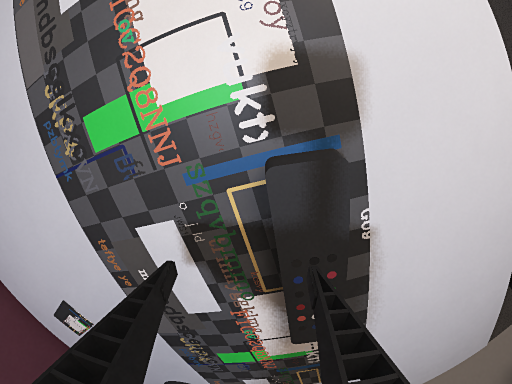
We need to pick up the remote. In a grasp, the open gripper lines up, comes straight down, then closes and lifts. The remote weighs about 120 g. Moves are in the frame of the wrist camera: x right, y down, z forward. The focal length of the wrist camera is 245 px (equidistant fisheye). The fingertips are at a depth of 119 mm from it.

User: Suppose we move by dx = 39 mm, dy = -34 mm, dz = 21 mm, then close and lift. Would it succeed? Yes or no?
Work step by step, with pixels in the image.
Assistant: Open fingertips: [251, 202] and [363, 204]
Their height above the table: 16 mm
Way in: clear.
The fingers overlap it by 3 mm from their tips.
Width at the pads: 48 mm
Once gripped, the pads press on it about 10° from head-on.
Weight: about 120 g
Center of mass: [313, 272], 61 mm horizontally from the middle of where it's gripped
The pads can hold that.
Answer: Yes

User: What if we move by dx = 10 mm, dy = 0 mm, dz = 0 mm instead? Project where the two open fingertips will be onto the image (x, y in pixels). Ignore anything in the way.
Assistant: [193, 268] and [325, 271]

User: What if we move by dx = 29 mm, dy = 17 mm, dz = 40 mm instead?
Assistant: [236, 275] and [334, 275]
